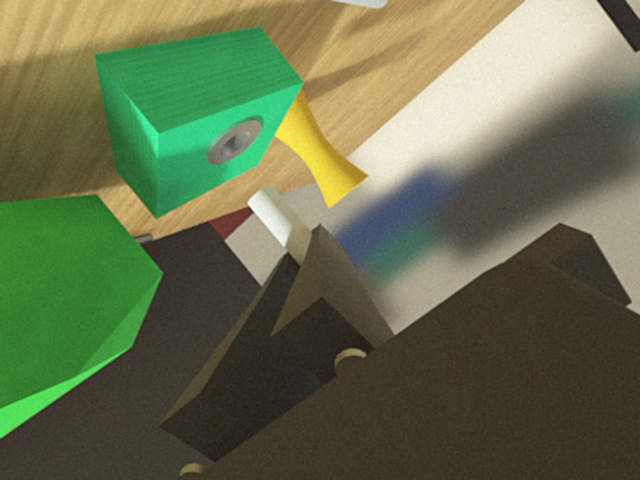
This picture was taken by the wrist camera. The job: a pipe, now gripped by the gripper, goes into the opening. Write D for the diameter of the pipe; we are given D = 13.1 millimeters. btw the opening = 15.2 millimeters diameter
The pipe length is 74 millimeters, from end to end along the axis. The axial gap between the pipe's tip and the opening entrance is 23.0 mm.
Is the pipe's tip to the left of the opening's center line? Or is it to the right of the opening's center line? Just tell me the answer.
Left
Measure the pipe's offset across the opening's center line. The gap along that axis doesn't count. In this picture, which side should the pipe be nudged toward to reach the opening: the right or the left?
It should be nudged toward the right.
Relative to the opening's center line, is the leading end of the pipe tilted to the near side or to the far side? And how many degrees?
2° to the far side
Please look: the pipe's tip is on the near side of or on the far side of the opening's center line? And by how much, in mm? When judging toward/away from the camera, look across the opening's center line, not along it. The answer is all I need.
2 mm to the far side
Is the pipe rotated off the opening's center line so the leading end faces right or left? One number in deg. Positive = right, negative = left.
-1
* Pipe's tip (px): [260, 194]
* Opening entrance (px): [235, 143]
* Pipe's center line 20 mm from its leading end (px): [290, 229]
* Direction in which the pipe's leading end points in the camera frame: [-0.65, -0.76, 0.01]
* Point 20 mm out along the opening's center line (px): [264, 180]
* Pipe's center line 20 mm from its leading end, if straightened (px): [289, 230]
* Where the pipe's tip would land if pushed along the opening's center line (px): [226, 152]
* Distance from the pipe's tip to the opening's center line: 6 mm
